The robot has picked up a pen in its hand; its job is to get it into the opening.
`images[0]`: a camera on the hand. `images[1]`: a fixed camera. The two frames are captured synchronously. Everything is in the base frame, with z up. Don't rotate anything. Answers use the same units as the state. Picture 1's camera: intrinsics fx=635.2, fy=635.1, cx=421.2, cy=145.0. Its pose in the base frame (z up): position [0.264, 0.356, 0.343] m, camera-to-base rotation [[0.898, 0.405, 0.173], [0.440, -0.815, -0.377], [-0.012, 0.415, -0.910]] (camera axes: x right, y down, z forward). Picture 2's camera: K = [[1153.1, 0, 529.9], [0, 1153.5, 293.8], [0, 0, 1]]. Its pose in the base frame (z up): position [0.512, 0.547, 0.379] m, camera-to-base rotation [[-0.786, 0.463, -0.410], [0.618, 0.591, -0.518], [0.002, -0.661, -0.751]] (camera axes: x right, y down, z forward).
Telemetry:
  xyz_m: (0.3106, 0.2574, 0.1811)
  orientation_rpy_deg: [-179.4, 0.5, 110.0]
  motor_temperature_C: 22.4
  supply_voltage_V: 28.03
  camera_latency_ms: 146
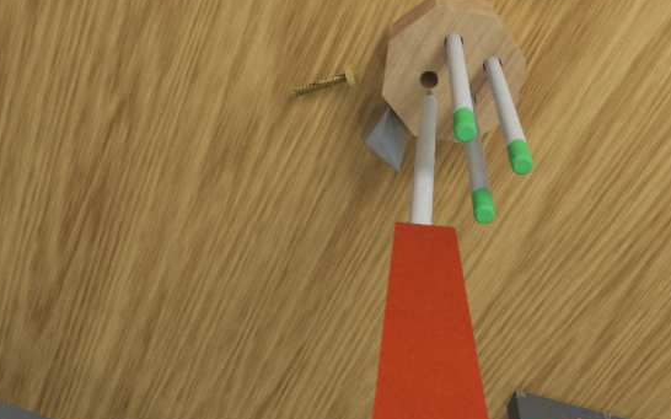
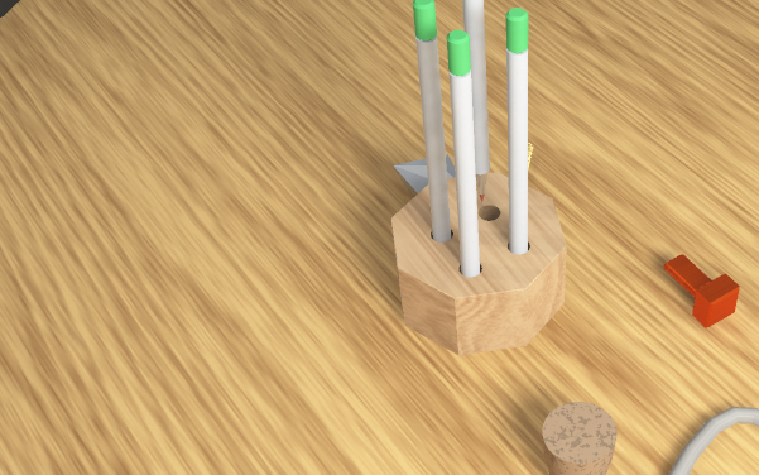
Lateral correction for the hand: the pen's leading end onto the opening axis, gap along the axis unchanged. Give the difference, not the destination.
(-0.0018, 0.0025, 0.0000)
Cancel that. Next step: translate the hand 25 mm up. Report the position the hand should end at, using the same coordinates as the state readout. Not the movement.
(0.3106, 0.2574, 0.2061)
